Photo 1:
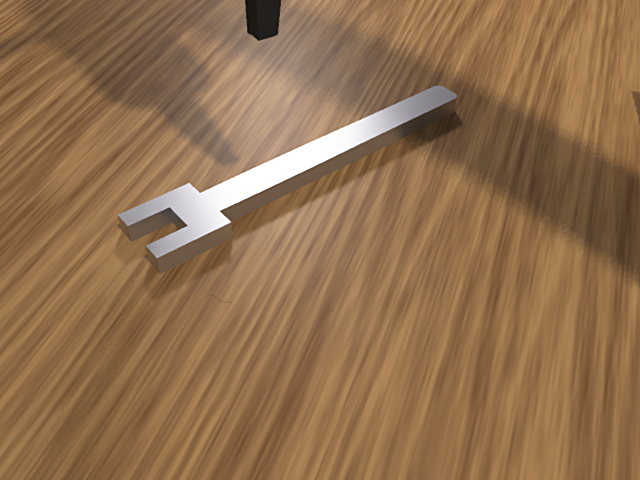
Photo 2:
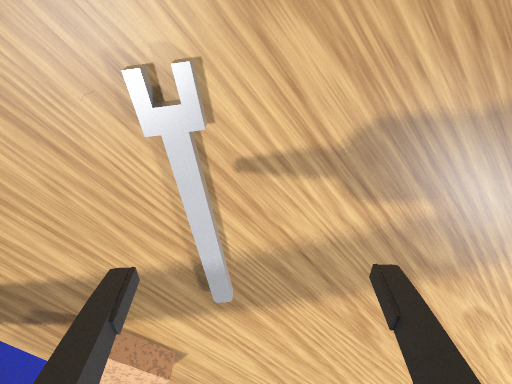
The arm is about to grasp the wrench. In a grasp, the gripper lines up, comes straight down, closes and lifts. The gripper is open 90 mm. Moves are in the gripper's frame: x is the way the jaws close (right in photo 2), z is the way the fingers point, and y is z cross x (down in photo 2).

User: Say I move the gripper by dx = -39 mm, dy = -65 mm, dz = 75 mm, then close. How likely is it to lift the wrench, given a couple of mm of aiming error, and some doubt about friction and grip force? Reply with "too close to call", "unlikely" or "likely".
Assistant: unlikely
